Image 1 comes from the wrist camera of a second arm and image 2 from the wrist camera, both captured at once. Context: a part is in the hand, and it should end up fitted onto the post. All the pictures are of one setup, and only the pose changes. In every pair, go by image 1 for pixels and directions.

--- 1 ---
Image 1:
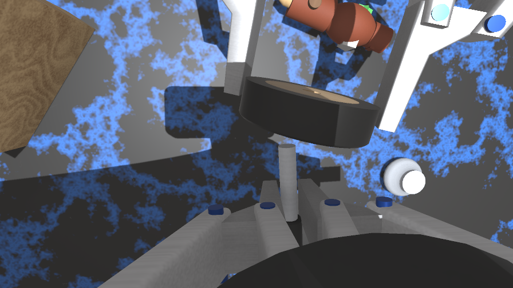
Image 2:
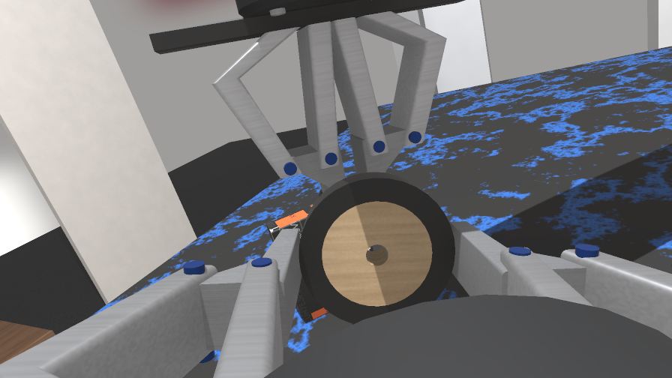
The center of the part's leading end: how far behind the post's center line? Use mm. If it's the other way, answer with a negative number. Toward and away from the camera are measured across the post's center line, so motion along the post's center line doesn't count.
-0.1

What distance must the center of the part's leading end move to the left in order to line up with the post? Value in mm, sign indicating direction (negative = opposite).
5.9

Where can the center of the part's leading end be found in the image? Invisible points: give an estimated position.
(302,125)

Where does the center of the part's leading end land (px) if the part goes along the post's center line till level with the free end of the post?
(302,145)

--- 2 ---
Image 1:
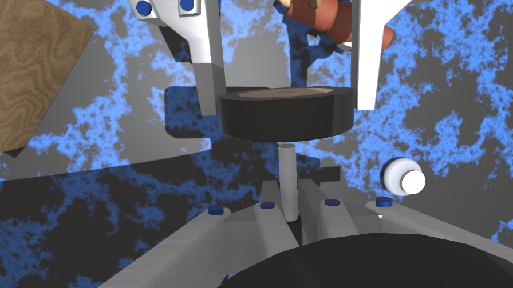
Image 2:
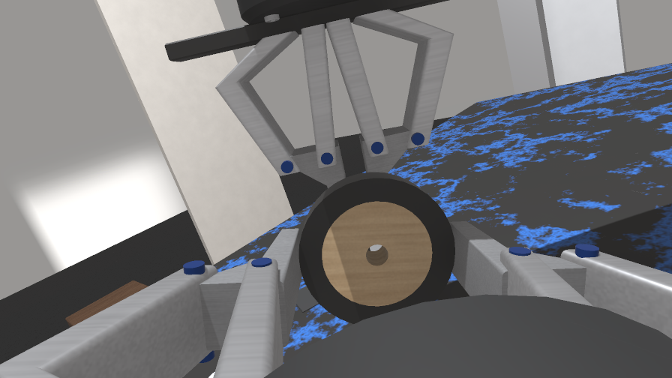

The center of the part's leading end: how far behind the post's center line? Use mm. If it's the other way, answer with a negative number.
0.0

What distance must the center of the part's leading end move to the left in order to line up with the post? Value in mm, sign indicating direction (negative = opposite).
0.0

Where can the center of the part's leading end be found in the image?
(286,126)

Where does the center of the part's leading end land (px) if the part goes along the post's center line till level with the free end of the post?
(286,145)

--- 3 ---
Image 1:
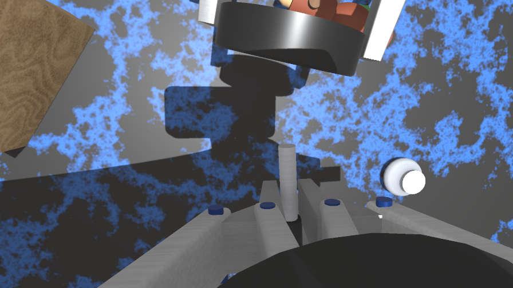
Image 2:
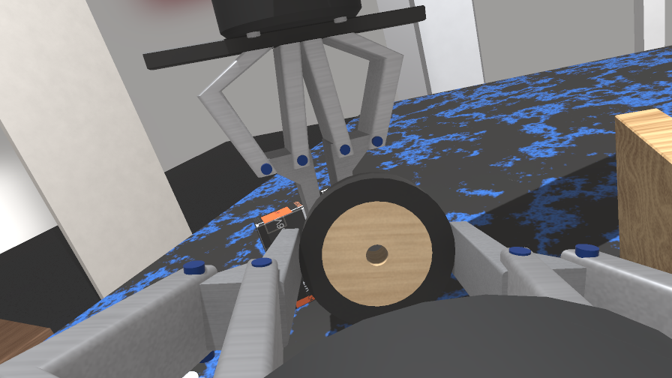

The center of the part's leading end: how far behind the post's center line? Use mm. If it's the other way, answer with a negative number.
-2.5

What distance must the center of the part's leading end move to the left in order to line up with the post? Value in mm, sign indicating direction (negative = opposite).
-0.1

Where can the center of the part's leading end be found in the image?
(283,61)

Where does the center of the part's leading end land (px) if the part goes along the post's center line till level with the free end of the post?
(286,147)
